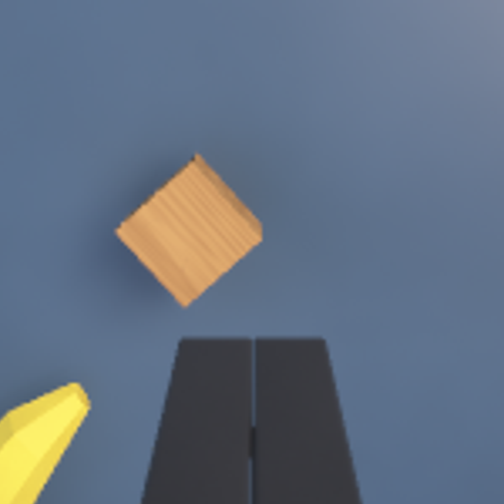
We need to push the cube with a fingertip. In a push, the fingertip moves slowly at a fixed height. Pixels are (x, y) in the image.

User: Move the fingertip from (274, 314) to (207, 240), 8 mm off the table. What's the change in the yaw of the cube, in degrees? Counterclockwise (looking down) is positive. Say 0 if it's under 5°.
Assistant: 0
